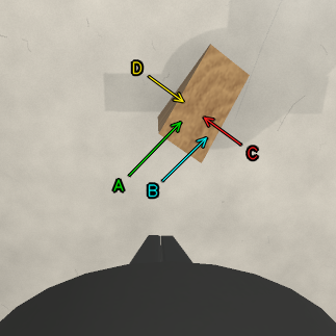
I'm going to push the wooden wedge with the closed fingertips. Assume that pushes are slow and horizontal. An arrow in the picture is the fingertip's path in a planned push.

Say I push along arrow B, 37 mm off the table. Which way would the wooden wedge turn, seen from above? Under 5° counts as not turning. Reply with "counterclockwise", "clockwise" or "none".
counterclockwise
